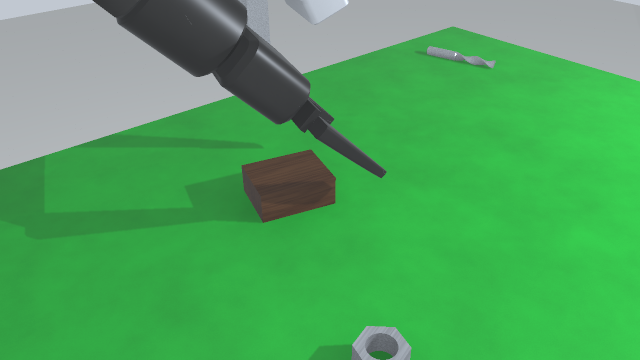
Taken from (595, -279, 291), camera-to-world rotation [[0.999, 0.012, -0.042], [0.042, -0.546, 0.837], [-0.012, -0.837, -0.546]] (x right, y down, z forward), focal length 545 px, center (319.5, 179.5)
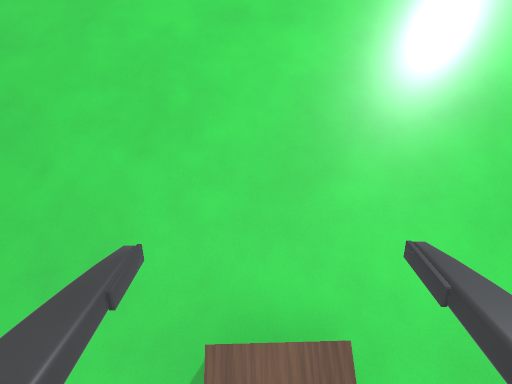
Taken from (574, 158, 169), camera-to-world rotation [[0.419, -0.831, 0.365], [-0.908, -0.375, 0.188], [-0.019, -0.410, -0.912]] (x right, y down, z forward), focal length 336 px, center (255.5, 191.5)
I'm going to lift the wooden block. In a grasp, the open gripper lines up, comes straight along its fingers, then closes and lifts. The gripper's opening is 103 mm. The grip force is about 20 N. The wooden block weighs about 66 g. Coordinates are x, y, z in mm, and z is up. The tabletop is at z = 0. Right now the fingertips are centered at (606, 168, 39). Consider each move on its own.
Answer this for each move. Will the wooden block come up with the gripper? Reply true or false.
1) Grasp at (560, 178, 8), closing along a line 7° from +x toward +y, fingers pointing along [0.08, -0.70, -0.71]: false
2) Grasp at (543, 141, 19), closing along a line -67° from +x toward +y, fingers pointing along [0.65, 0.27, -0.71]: true
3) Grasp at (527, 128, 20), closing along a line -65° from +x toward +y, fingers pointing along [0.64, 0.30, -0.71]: true
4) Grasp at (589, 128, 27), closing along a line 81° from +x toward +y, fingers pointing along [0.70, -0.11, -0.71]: false
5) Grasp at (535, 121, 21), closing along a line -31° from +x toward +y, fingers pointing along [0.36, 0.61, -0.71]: false
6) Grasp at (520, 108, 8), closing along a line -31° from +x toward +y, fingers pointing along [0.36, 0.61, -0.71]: false
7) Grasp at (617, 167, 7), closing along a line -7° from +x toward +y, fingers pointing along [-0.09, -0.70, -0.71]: false
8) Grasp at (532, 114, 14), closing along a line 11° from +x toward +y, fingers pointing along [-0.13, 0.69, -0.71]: false
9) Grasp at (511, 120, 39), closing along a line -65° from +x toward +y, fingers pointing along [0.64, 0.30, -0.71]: false
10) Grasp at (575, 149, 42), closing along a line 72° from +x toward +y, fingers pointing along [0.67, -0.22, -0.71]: false
